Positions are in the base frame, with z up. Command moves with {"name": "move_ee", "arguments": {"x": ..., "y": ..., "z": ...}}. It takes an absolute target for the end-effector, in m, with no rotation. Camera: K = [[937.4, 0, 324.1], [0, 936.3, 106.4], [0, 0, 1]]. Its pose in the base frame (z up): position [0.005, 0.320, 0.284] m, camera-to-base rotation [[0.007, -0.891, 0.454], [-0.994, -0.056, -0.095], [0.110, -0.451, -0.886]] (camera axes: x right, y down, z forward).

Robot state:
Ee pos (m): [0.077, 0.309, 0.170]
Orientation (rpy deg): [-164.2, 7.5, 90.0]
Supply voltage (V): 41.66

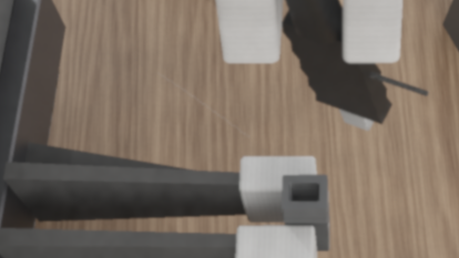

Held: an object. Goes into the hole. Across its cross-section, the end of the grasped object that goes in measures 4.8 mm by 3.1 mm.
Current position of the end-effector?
[0.077, 0.309, 0.170]
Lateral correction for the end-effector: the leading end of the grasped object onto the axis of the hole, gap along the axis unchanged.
{"name": "move_ee", "arguments": {"x": 0.071, "y": 0.319, "z": 0.169}}
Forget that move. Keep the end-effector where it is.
{"name": "move_ee", "arguments": {"x": 0.077, "y": 0.309, "z": 0.170}}
